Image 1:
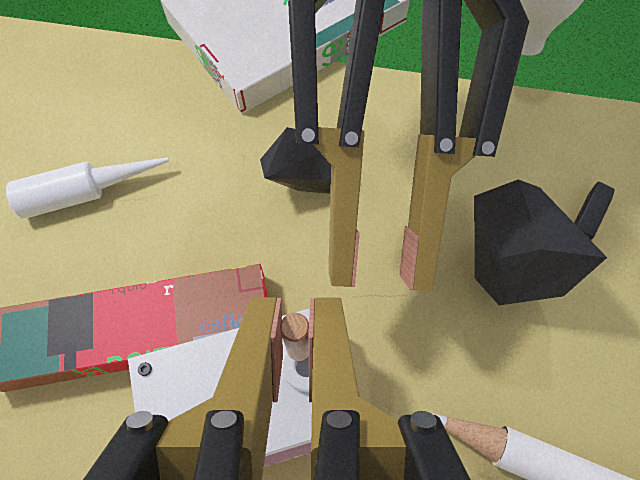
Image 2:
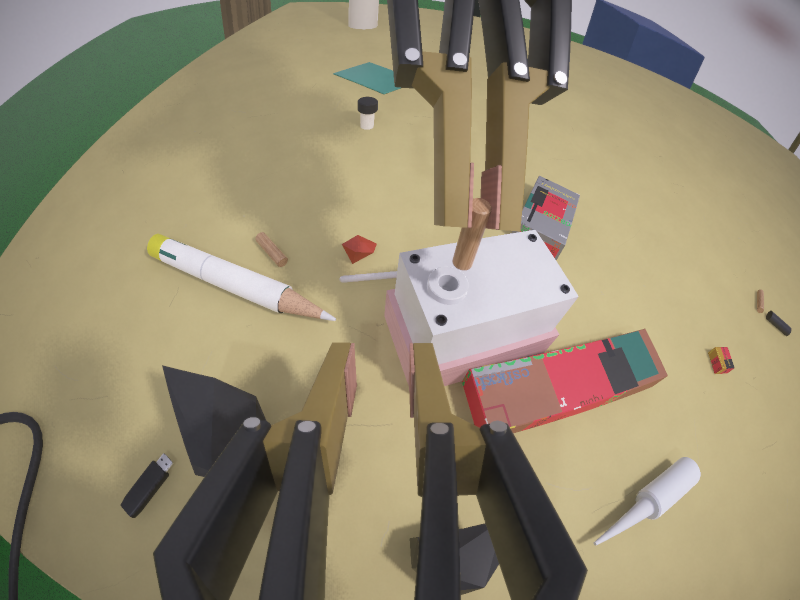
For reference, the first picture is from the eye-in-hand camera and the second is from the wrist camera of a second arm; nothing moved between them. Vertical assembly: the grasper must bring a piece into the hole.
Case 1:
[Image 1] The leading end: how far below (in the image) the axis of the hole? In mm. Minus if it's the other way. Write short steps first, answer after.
Leading end at (299, 348), hole at (306, 364)
Gap along the axis ≈ 15.7 mm
Pushed straight in, it lands at (300, 357)
Its miss has a component of 7.2 px up in the image
Scale that way ≈ 2.87 px/mm
Offset = 7.2 / 2.87 = 2.5 mm
=> -2.5

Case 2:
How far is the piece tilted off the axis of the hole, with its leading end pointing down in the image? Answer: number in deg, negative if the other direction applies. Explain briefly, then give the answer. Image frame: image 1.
Leading end at (299, 348)
30 mm back along its center line: (294, 326)
If it were straight, that would be at (294, 326)
The difference has a component of 0.0 px up in the image
At about 3.64 px/mm, that's 0.0 / 3.64 = 0.0 mm
Its upper end leans asin(0.0 / 30) = 0° that way
=> 0
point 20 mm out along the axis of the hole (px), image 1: (305, 353)
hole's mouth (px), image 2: (448, 282)
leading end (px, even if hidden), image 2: (462, 263)
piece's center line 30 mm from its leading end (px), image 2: (480, 205)
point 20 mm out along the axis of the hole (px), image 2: (458, 250)
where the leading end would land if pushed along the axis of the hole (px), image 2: (454, 287)

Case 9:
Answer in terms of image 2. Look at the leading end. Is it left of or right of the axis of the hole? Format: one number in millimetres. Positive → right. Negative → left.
+2.9
